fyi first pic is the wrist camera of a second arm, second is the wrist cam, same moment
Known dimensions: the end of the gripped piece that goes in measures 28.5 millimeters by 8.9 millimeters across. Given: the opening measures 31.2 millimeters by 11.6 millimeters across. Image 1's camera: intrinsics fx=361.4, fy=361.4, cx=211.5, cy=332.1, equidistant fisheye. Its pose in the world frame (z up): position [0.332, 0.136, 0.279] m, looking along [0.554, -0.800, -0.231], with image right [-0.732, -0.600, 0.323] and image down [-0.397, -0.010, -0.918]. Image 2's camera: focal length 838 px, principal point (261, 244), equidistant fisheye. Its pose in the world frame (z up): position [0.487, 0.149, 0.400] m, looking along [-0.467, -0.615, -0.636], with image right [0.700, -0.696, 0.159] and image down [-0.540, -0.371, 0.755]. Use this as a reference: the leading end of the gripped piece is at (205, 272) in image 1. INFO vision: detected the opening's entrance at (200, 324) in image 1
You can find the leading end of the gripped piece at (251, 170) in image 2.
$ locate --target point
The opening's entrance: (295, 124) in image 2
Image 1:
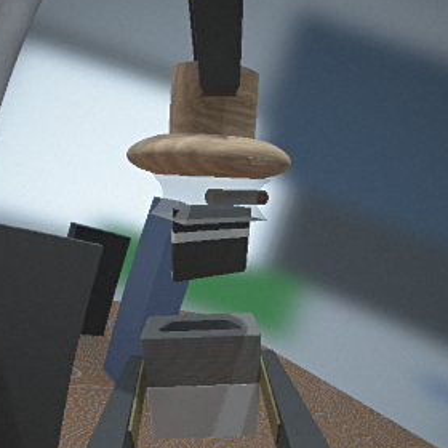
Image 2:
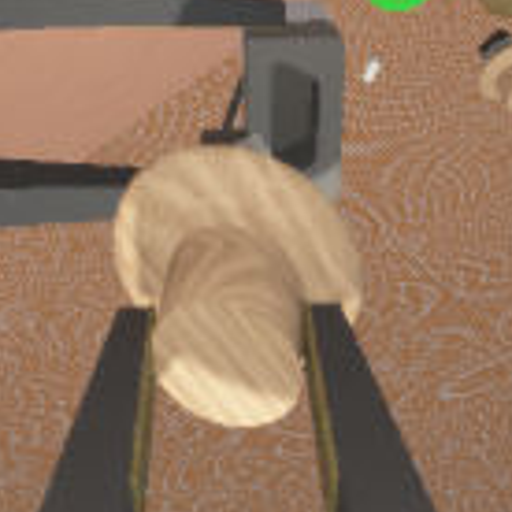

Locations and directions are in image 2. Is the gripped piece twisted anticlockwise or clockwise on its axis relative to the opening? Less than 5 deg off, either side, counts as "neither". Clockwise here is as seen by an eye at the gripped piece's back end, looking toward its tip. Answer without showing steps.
anticlockwise

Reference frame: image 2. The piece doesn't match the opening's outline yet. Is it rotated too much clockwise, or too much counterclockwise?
It's rotated too much counterclockwise.

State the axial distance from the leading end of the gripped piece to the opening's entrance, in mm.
23 mm

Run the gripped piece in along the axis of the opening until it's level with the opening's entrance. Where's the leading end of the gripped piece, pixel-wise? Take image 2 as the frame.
(247, 133)

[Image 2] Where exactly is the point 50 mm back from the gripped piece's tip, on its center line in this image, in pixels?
(233, 307)

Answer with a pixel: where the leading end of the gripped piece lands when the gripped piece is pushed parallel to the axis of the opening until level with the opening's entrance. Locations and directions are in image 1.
(206, 335)

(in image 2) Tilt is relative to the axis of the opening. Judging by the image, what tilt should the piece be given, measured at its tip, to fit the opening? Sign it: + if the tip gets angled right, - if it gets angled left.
-6°

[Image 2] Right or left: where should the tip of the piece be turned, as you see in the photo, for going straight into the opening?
left

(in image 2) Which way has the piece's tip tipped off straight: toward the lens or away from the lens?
Toward the lens, by 3°.

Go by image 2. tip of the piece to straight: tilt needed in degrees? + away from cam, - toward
+3°

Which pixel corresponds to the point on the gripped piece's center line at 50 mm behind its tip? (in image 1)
(213, 119)

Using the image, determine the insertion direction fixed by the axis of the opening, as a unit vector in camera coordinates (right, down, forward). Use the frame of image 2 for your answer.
[-0.05, -0.49, 0.87]

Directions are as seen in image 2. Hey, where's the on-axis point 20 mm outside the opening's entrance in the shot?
(302, 155)

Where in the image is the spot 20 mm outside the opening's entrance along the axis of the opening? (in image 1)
(198, 272)

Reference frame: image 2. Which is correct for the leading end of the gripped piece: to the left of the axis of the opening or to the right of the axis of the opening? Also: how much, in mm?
left, 12 mm

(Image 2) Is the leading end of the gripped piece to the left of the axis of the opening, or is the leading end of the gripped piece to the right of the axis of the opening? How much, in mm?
left, 12 mm
